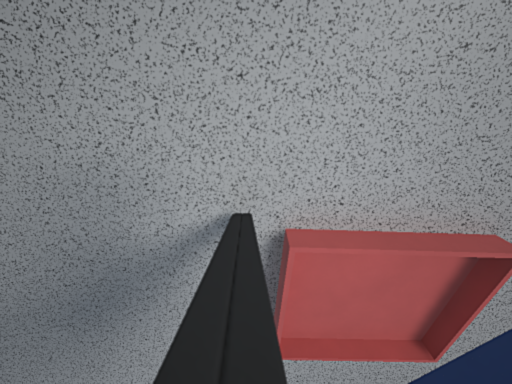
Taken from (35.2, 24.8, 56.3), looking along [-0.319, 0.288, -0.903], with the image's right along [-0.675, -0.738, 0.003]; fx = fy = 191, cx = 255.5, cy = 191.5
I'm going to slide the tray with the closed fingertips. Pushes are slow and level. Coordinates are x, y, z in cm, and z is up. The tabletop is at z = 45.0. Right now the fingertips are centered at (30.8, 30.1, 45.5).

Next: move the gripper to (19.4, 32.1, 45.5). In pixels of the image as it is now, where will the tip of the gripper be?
(315, 308)

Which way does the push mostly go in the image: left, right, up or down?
down

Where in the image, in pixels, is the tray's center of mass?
(368, 299)

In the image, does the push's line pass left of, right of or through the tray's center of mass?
Left of it

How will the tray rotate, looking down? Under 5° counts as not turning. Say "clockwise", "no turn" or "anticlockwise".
anticlockwise

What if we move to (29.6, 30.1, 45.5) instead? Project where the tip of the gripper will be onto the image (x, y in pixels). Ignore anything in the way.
(254, 225)

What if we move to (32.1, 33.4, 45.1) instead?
(195, 227)
